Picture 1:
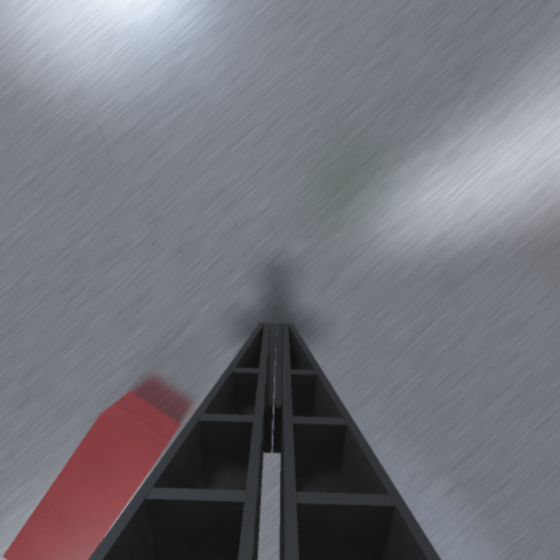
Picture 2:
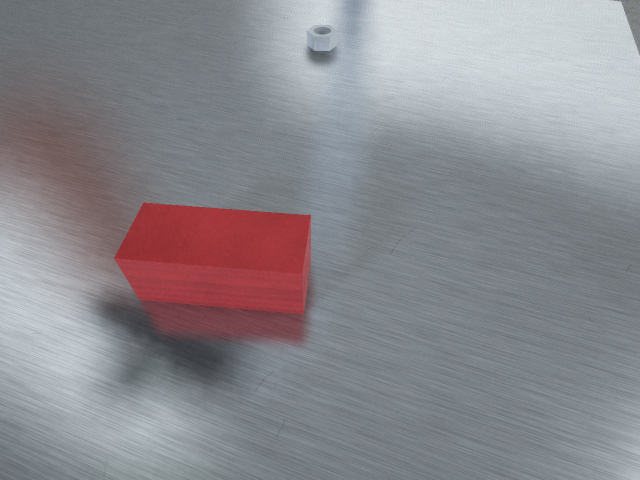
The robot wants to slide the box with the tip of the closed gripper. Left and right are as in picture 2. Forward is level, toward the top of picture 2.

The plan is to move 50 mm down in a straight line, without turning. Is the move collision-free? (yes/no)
yes
